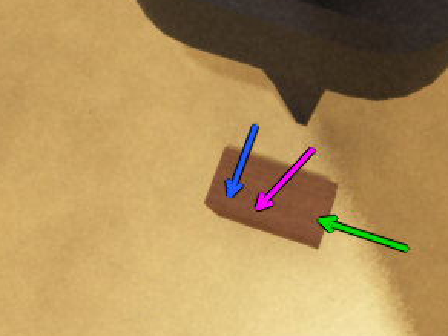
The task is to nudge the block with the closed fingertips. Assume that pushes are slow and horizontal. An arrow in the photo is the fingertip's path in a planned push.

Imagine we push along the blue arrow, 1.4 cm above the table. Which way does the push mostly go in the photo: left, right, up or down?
down

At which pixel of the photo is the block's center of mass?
(274, 200)

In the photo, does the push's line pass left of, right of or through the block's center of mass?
Left of it

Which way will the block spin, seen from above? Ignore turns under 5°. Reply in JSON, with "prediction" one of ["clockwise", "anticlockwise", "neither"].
{"prediction": "anticlockwise"}
